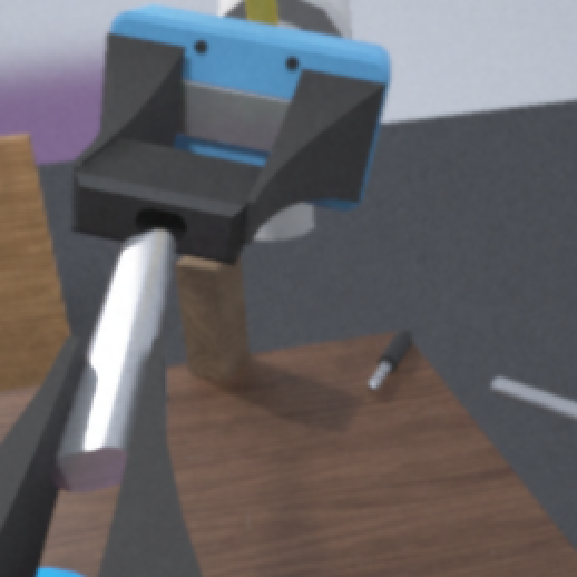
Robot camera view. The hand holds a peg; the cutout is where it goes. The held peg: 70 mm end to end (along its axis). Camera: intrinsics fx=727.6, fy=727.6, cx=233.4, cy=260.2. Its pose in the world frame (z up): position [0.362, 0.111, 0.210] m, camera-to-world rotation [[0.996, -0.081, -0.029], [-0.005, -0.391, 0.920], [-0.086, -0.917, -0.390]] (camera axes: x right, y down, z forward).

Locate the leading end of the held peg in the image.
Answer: (148, 248)
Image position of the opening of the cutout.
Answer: (160, 224)
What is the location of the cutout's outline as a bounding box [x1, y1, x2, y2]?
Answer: [135, 207, 186, 241]
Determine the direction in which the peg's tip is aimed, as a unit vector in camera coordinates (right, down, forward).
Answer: [0.01, -0.47, 0.88]
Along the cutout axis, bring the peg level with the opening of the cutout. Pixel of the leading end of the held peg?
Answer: (161, 231)
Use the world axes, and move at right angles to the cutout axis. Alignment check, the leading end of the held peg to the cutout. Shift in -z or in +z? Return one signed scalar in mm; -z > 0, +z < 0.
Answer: -2
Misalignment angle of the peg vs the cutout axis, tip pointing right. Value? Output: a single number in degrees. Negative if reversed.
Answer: -9.7
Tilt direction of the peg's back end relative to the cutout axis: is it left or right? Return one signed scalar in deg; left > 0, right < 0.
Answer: -9.7
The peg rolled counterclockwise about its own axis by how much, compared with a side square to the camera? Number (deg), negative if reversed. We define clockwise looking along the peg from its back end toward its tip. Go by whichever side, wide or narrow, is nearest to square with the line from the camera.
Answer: 34.2
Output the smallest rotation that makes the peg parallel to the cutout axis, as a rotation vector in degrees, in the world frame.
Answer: [-5, 1, -9]
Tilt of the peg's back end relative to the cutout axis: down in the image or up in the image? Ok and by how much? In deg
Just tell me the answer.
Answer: 4.4 degrees down
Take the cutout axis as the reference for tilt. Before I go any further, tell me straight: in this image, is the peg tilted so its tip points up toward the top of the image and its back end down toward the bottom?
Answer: Yes
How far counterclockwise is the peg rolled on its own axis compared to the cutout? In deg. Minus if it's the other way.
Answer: 26.6
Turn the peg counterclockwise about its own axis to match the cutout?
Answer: No
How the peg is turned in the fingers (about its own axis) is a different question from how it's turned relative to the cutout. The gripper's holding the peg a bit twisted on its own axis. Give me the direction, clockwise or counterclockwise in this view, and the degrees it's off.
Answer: Counterclockwise, 19.1°
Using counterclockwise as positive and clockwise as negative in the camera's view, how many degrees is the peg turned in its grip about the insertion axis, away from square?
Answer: +19.1°
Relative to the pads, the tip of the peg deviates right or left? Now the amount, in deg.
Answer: 0.0 degrees
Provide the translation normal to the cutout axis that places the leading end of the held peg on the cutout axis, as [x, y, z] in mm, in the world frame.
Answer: [0.2, 0.0, 1.8]
